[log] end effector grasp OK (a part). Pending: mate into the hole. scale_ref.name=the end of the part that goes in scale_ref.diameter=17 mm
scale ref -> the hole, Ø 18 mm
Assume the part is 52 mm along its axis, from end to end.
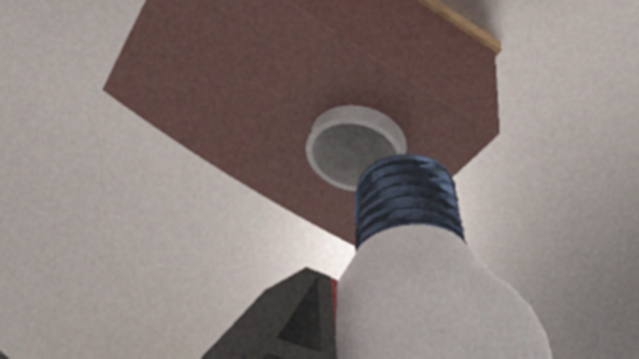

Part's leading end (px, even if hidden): (405, 188)
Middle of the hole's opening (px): (354, 156)
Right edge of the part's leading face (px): (449, 191)
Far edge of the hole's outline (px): (349, 186)
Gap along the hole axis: 20 mm
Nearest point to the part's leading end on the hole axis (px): (336, 226)
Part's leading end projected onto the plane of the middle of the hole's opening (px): (415, 117)

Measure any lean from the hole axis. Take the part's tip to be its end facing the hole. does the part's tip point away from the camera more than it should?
yes

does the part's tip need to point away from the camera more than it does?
no

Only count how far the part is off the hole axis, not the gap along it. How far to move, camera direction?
13 mm away from the camera.

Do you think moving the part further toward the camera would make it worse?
Yes

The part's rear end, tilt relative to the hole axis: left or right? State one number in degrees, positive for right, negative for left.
9

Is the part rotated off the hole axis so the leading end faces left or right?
Left

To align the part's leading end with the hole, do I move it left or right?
Left

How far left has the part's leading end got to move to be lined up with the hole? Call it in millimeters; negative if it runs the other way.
10
